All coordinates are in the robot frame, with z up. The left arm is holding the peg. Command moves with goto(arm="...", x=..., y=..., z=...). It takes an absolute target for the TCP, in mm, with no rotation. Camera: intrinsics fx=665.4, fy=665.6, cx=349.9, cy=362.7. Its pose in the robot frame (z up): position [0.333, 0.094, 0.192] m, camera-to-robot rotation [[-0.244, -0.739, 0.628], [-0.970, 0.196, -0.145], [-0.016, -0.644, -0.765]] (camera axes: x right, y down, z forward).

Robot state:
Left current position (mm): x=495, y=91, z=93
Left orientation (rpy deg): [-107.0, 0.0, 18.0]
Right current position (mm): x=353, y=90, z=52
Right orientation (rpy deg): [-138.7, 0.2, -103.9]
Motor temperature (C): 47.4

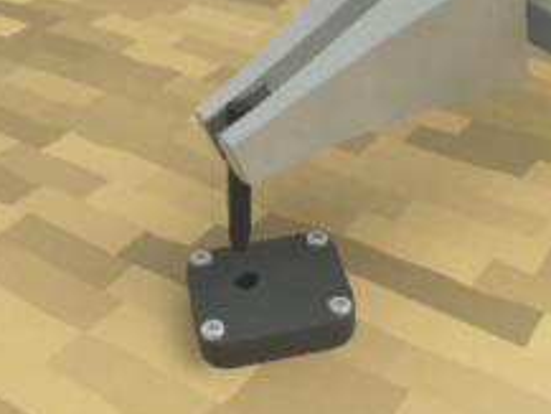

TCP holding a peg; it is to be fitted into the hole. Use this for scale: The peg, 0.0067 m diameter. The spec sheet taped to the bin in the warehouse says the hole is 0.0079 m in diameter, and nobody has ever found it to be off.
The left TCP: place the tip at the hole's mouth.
goto(arm="left", x=492, y=91, z=82)
